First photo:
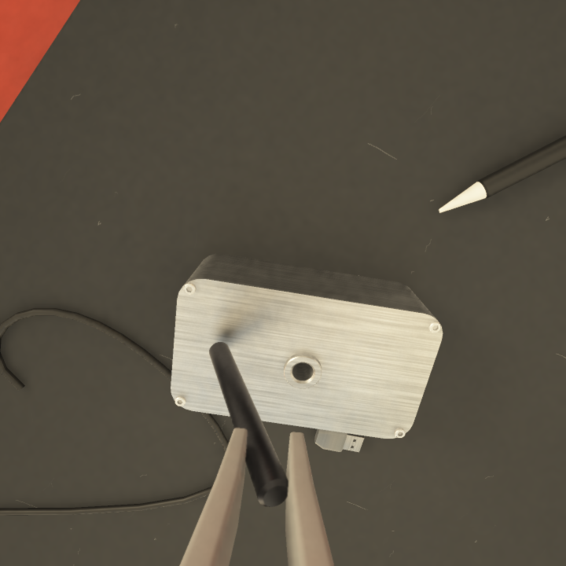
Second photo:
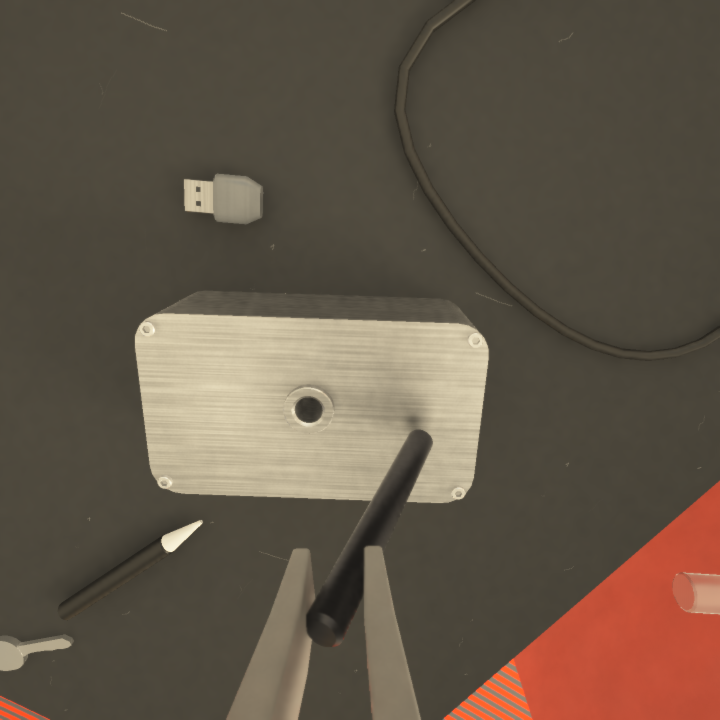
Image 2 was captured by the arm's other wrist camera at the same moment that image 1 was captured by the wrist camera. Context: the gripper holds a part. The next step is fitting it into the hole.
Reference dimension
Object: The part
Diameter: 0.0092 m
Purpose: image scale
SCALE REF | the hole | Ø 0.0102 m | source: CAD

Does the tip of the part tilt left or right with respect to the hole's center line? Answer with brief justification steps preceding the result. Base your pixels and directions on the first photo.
Tip at [218, 349]
50 mm back along its center line: [245, 418]
If it were straight, that would be at [192, 424]
The difference has a component of 51.3 px right
At about 2.96 px/mm, that's 51.3 / 2.96 = 17.3 mm
Its rear end leans asin(17.3 / 50) = 20° that way, so its tip points left
Answer: left

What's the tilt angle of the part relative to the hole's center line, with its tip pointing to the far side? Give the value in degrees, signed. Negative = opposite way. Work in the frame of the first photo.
3

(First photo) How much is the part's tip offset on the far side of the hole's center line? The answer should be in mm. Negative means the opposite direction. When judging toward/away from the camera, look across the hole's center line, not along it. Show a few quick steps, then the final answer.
The first photo: tip at [218, 349], hole at [302, 373]
The second photo: tip at [420, 439], hole at [308, 411]
Let g be the gap along the axis, d the offset away from the first photo's camera, and s the offset to the right in the first photo
s ≈ -40.6 mm
In the first photo it looks -12.2 mm out along the axis: 0.55 g + 0.82 d + 0.17 s = -12.2
In the second photo it looks -0.9 mm out along the axis: 0.43 g - 0.87 d + 0.25 s = -0.9
Solving: g = 3.6 mm, d = -8.9 mm
Answer: -8.9
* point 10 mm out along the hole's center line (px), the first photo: [303, 385]
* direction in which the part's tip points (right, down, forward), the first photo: [-0.33, -0.31, 0.89]
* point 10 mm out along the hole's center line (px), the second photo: [304, 423]
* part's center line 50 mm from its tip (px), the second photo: [373, 530]
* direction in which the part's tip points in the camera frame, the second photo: [0.36, -0.35, 0.87]
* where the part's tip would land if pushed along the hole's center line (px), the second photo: [420, 434]
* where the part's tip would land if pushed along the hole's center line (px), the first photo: [220, 346]
